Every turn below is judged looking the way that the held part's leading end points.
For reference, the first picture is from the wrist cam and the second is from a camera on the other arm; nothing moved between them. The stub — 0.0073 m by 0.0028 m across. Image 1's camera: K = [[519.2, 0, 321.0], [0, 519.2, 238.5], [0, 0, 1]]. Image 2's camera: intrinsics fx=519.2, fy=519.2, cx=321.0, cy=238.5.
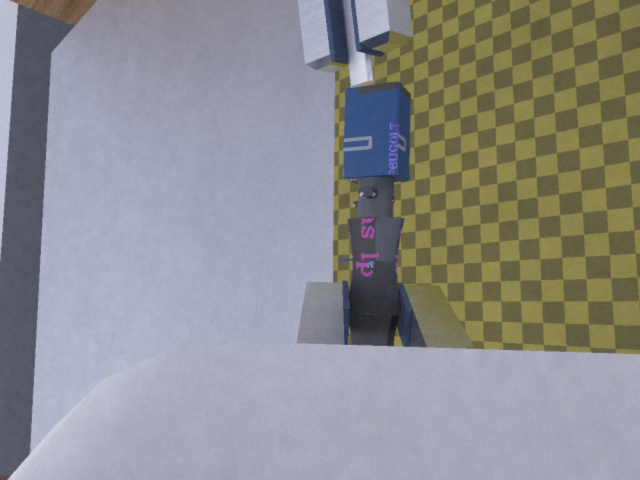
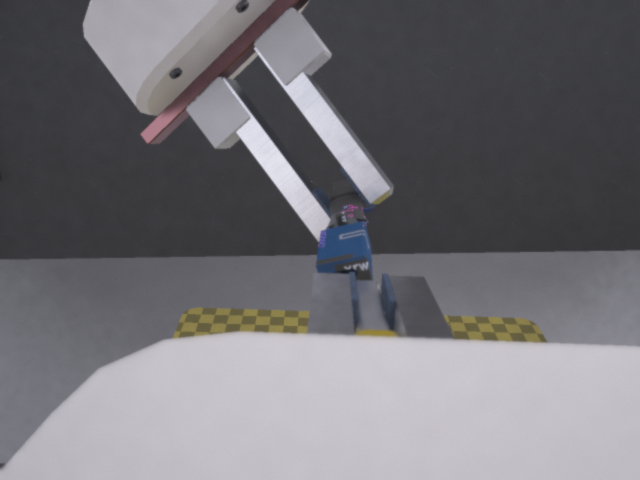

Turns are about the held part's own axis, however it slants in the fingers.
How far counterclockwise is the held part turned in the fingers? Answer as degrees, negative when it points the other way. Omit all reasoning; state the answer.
25.2
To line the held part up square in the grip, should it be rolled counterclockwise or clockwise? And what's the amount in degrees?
clockwise, 25.2°
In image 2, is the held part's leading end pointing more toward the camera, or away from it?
toward
